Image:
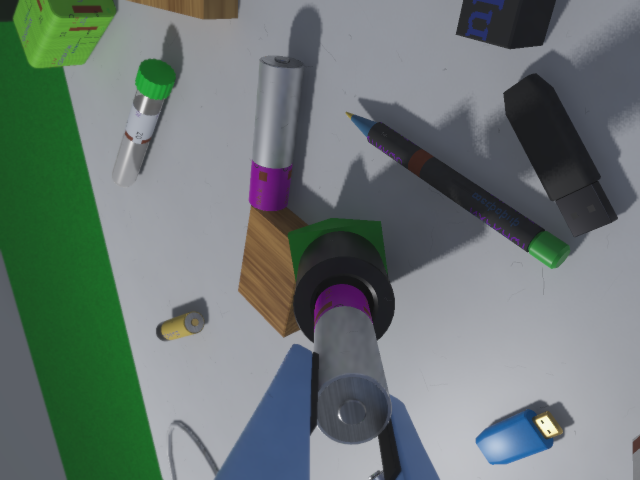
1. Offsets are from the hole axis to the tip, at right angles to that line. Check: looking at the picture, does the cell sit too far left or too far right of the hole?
Too far left

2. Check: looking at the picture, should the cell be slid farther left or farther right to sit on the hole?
Farther right
